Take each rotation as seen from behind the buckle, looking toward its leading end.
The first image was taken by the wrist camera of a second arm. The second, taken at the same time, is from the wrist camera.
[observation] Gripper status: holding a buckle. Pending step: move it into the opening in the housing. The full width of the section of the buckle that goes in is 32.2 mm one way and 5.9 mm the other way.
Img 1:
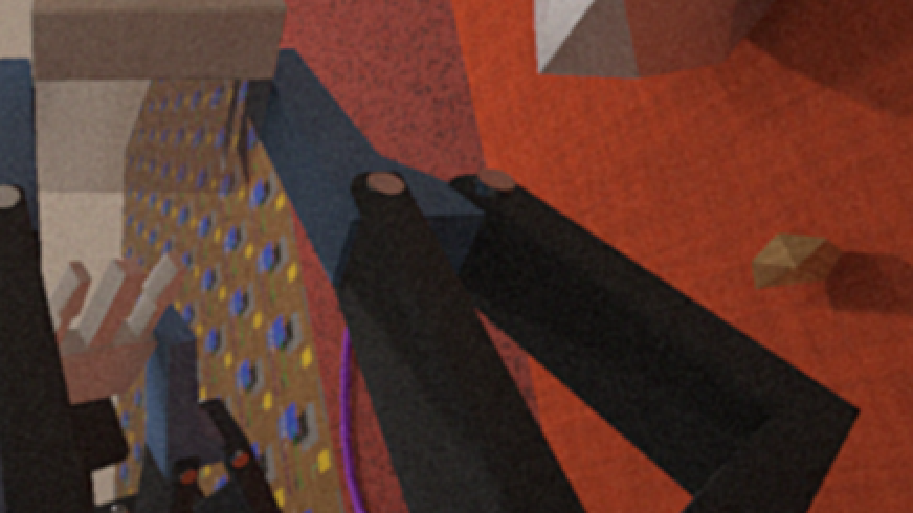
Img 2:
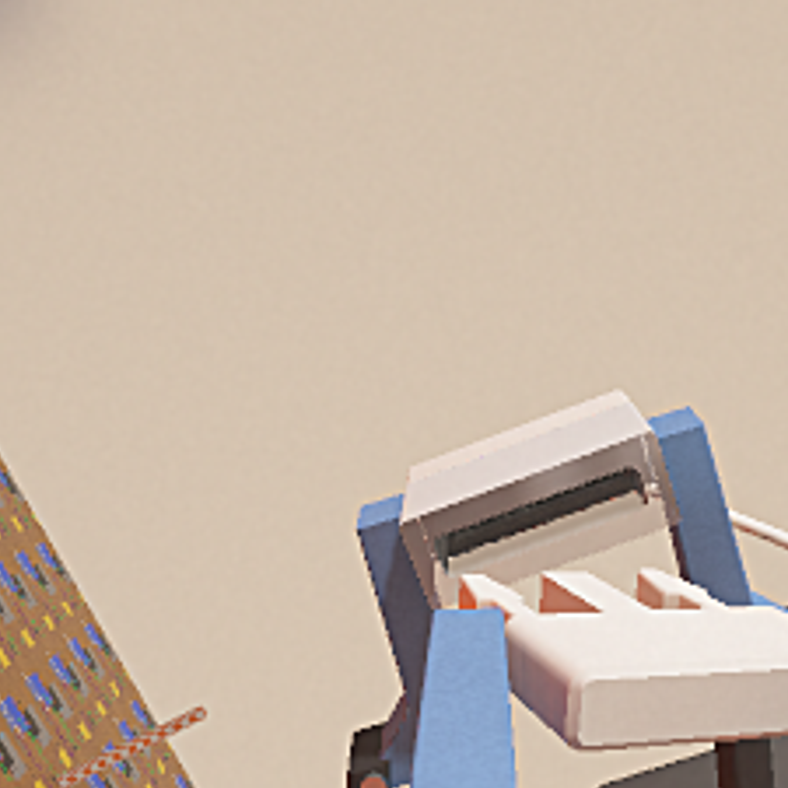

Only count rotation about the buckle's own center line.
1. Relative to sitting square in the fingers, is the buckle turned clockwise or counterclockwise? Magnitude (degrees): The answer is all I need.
clockwise, 5 degrees
